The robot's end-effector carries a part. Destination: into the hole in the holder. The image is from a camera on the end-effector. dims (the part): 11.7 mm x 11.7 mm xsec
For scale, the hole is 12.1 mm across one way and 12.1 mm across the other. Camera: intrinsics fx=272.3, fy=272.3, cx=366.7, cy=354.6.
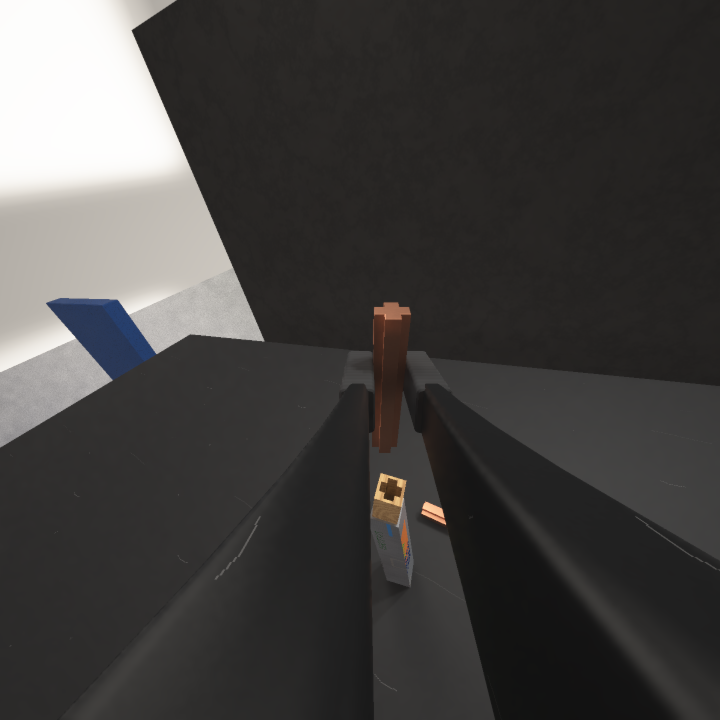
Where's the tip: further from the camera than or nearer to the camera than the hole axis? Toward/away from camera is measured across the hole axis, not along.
further
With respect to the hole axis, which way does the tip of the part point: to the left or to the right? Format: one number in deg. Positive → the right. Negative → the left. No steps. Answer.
2
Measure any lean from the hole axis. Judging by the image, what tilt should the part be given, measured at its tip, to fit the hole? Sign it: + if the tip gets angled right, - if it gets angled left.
-2°
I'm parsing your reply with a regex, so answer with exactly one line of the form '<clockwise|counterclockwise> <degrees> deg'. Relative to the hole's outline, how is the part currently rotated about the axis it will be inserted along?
counterclockwise 16 deg
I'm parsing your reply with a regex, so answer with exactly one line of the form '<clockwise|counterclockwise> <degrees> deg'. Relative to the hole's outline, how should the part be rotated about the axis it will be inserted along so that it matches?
clockwise 16 deg
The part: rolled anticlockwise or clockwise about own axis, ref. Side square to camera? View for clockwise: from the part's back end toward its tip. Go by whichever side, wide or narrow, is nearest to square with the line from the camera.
anticlockwise
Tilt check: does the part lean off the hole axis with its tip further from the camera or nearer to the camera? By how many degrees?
0 deg
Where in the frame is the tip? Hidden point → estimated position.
(384, 442)
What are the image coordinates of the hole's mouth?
(390, 489)
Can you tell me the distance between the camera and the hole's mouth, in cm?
16.9 cm
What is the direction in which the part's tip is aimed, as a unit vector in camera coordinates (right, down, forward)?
[0.00, 0.80, 0.60]
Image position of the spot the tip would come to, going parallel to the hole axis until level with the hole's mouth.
(378, 483)
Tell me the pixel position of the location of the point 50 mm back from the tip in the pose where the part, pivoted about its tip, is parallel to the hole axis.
(394, 360)
